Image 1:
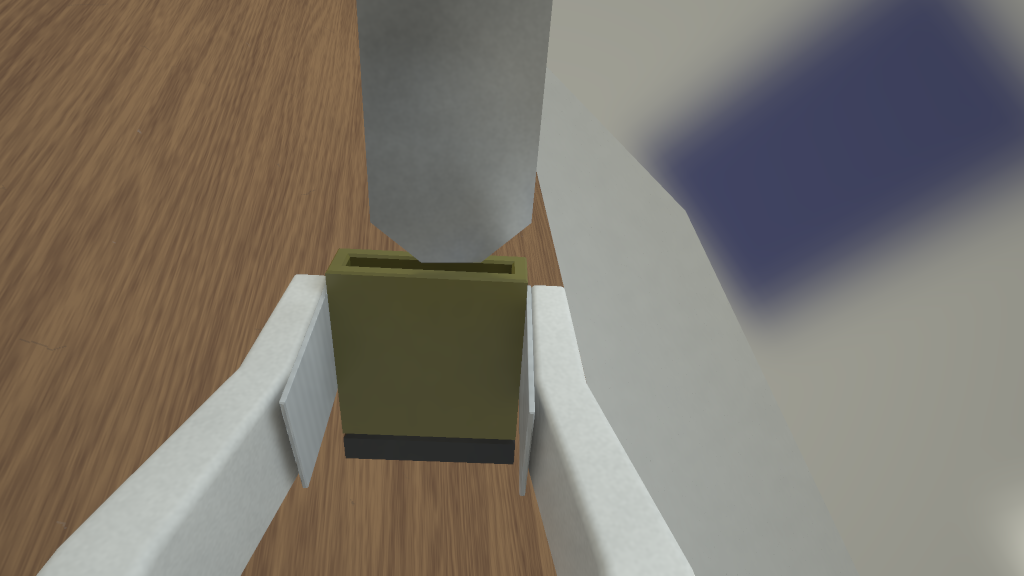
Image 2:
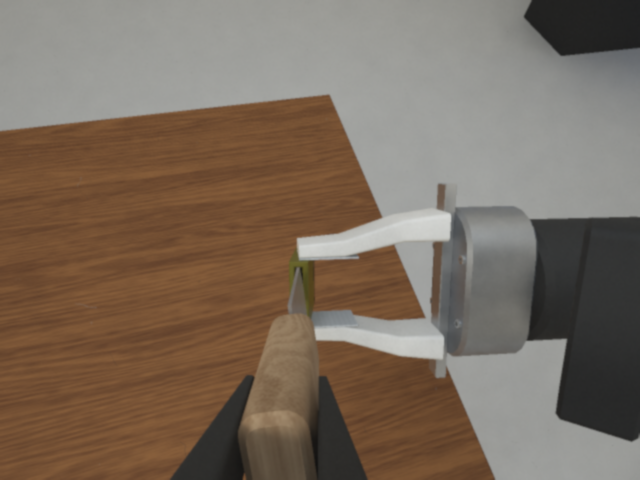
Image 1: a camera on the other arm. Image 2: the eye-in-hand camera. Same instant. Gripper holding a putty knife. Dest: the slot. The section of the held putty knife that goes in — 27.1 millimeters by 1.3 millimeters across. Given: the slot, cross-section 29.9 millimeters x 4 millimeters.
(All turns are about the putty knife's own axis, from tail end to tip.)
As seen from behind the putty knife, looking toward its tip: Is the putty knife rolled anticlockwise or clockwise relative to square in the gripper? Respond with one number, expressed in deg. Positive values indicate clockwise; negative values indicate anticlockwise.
-8
